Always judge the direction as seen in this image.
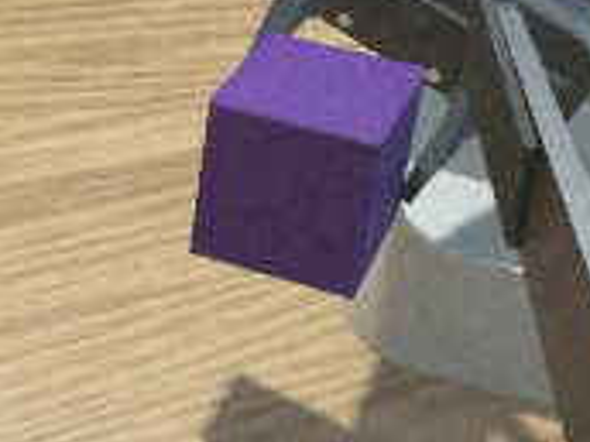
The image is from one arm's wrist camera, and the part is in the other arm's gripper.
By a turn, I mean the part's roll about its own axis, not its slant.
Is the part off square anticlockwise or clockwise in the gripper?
anticlockwise

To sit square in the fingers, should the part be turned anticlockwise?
no
